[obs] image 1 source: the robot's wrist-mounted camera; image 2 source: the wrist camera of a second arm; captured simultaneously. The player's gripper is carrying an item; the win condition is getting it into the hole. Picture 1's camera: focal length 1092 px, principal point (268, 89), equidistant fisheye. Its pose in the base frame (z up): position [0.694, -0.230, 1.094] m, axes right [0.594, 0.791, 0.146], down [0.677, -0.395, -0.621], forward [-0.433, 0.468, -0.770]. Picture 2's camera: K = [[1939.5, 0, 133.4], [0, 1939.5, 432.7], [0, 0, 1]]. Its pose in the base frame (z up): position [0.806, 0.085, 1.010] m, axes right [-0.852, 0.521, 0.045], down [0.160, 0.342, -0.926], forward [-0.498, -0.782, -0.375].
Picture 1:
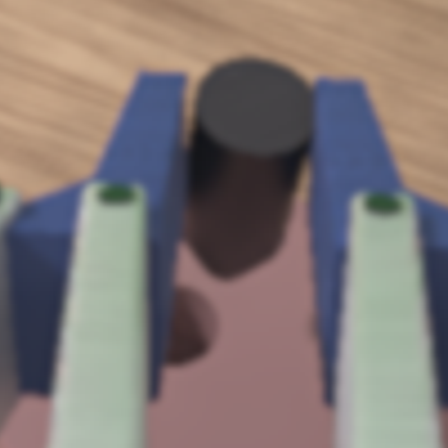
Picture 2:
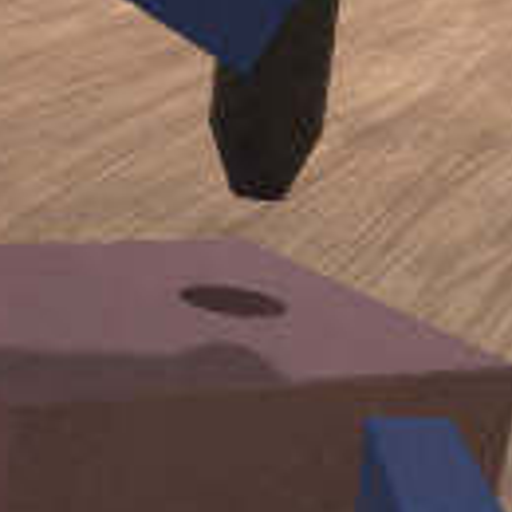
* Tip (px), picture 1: (225, 259)
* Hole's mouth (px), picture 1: (170, 324)
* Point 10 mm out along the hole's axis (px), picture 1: (171, 295)
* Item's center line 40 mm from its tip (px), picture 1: (255, 111)
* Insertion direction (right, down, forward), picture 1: [-0.09, 0.68, 0.72]
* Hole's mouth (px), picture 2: (233, 301)
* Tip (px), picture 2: (257, 193)
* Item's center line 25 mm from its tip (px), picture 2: (276, 37)
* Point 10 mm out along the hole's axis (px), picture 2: (242, 243)
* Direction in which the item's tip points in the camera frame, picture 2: [-0.09, 0.92, 0.37]
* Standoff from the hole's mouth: 20.6 mm
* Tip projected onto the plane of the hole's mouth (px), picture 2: (239, 316)
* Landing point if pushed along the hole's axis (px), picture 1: (219, 320)
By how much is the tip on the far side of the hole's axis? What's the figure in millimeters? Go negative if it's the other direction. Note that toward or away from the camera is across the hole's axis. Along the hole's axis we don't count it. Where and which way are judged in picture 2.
-9.1
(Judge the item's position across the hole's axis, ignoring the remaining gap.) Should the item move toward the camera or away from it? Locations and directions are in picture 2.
away
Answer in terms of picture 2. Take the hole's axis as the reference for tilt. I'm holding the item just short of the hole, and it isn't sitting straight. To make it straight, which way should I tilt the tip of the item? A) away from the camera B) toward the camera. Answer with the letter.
B
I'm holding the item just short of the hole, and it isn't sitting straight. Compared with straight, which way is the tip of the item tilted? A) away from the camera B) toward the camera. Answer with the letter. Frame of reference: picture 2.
A
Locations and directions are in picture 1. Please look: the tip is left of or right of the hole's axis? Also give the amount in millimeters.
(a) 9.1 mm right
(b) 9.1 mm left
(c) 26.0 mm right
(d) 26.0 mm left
a
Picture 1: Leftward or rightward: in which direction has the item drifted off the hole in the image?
Rightward
